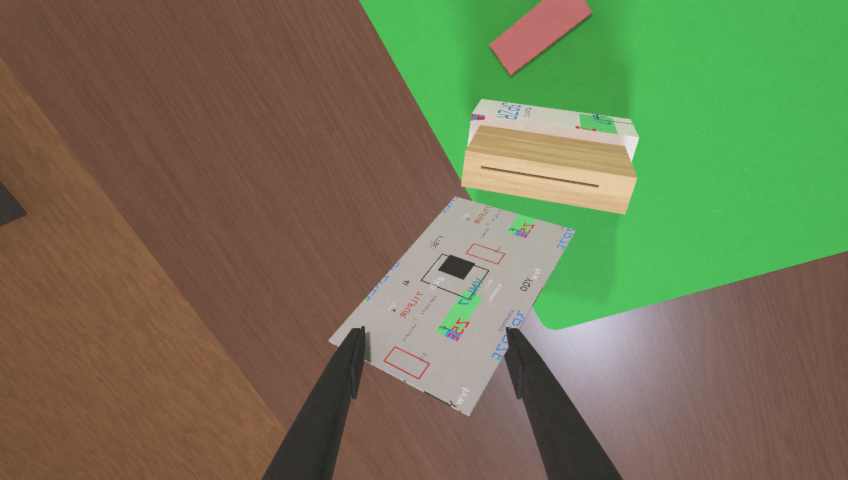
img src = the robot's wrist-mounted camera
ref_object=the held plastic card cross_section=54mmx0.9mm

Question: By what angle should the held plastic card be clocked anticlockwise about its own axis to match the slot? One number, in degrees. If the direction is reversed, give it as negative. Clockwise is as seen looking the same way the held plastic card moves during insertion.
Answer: -6
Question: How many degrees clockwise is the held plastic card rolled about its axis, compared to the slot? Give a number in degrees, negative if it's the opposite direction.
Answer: -6
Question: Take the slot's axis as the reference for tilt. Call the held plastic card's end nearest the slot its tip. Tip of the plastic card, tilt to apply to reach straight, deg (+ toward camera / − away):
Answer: -17°
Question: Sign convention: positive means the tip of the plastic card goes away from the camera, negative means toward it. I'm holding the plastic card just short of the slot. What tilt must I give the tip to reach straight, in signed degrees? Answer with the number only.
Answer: 17
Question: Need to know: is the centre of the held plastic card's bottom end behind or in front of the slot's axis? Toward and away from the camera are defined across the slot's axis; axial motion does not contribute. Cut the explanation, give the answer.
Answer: behind
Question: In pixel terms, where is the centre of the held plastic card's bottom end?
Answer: x=511, y=212
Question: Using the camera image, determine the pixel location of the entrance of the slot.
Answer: x=538, y=176
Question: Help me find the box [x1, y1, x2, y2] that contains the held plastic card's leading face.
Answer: [458, 196, 572, 230]
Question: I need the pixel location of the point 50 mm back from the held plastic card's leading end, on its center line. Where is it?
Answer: x=451, y=295
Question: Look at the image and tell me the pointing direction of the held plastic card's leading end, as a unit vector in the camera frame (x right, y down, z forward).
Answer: [0.54, -0.62, 0.57]
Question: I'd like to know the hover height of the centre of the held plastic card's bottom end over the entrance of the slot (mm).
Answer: 32.6 mm
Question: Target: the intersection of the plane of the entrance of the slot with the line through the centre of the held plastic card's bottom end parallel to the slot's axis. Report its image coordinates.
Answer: x=517, y=183
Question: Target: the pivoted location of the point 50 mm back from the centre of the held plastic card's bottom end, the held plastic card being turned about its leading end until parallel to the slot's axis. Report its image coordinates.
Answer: x=497, y=277
